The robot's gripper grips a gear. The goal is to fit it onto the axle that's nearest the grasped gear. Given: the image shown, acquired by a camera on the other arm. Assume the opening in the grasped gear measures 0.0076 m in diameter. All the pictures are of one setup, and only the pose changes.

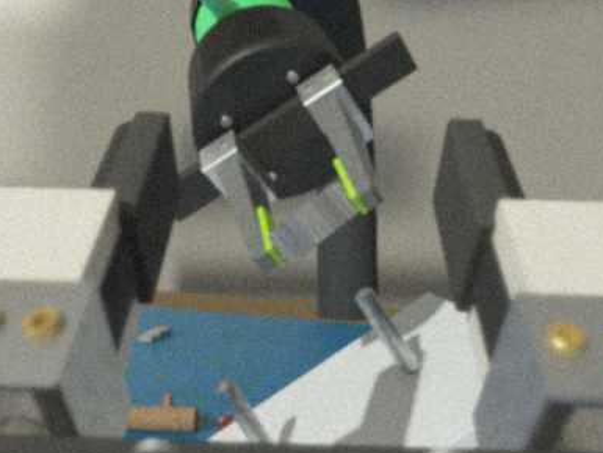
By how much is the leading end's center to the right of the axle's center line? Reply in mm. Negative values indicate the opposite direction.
-1
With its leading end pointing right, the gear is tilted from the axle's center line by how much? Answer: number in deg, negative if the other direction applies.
6
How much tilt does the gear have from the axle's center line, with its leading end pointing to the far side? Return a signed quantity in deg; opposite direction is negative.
-7
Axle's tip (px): (361, 291)
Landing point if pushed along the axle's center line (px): (360, 292)

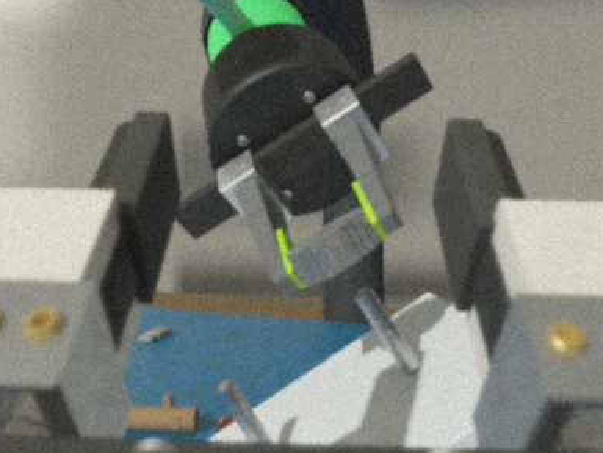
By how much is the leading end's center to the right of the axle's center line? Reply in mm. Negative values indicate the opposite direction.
0
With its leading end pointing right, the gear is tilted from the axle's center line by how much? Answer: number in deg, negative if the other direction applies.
0
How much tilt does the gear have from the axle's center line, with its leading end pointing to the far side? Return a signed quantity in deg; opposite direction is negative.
0
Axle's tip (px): (361, 291)
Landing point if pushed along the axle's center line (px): (361, 291)

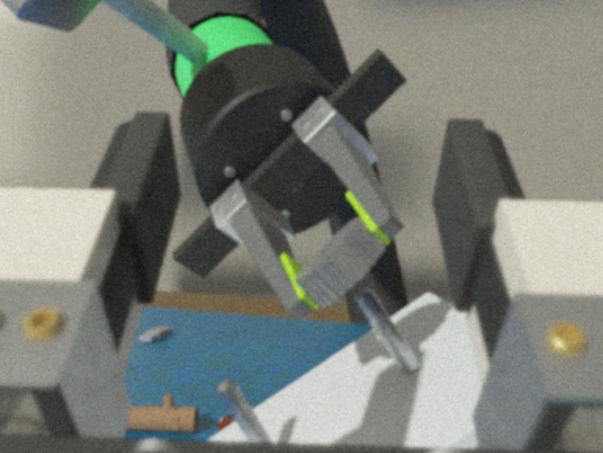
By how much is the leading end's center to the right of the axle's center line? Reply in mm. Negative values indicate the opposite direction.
0
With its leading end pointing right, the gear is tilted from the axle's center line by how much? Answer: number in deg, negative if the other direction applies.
12
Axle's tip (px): (361, 291)
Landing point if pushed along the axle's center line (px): (363, 291)

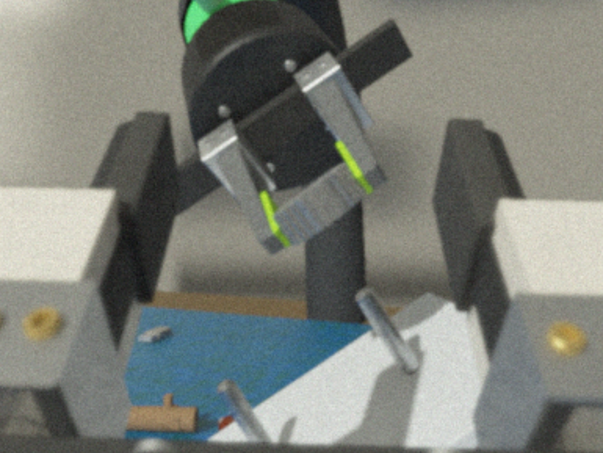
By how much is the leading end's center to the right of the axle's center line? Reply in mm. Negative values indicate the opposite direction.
4
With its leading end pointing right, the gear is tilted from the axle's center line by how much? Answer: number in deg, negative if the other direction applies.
4
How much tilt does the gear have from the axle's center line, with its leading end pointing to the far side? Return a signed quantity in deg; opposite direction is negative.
1
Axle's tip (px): (361, 291)
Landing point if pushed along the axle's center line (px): (372, 285)

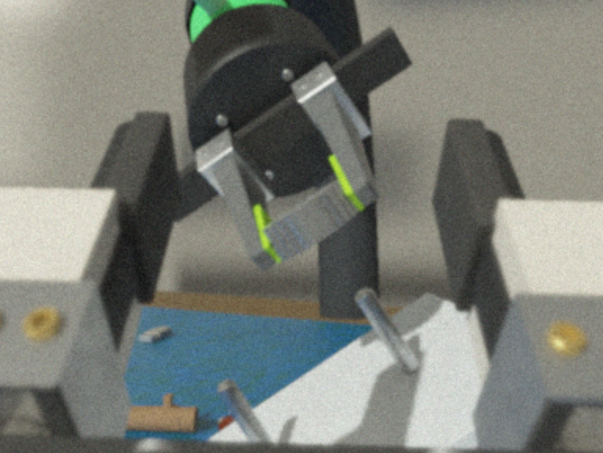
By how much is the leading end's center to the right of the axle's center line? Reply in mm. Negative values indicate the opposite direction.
-2
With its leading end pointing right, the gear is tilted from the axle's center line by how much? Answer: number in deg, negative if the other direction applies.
1
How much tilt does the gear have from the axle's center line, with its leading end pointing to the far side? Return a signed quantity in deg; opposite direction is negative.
0
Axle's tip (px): (361, 291)
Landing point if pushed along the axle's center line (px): (357, 294)

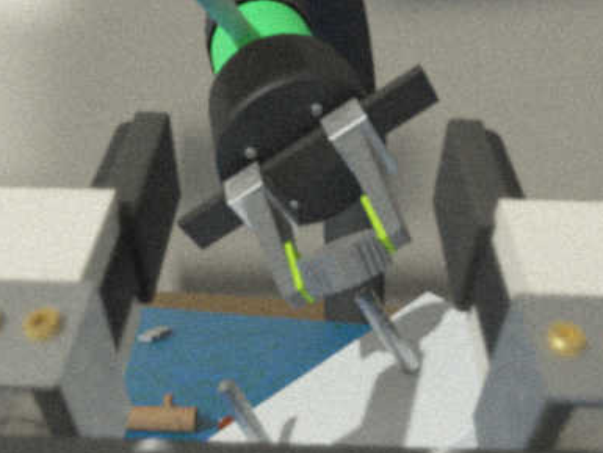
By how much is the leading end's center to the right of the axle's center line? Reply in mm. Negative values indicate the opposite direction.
-1
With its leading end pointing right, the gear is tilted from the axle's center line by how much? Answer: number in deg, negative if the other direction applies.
-10
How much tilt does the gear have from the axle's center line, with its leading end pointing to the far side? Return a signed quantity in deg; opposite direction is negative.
-1
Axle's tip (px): (361, 291)
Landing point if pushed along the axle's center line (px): (358, 291)

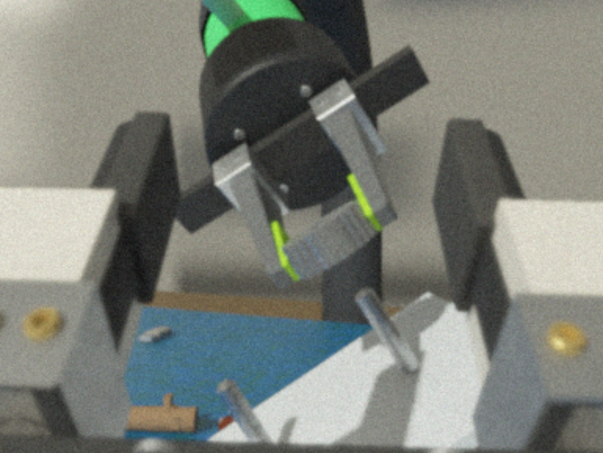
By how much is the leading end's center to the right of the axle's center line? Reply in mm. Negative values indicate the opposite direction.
0
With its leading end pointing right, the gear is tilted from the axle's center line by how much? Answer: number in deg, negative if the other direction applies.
0
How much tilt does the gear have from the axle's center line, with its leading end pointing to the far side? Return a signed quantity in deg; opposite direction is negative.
0
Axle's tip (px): (361, 291)
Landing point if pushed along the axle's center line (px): (361, 291)
